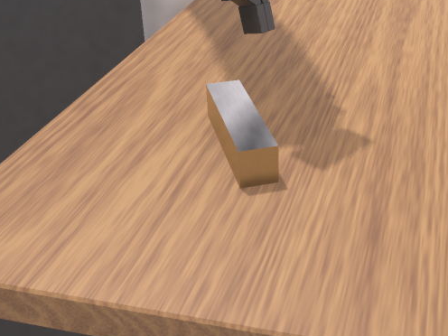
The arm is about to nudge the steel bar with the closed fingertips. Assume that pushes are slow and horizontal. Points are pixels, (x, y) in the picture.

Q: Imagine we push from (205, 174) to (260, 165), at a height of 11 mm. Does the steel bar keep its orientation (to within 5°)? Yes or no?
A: No
